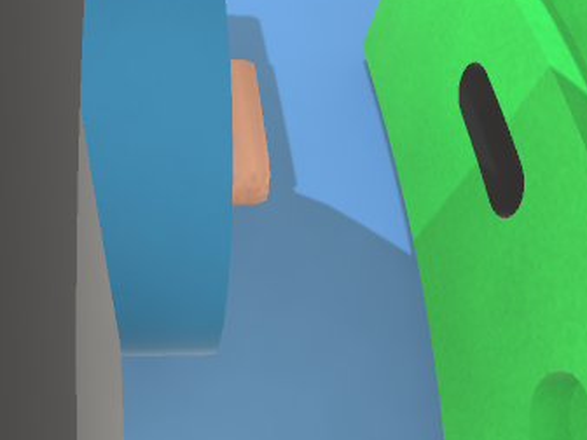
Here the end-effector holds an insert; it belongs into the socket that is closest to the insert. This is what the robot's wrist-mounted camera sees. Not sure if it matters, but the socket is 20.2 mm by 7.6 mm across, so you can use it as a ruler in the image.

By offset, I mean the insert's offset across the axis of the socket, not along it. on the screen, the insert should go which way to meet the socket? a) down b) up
b

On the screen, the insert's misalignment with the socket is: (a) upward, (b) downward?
(b) downward

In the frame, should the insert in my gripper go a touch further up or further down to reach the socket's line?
up

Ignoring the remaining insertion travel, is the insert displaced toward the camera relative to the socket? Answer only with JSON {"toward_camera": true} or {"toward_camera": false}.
{"toward_camera": false}
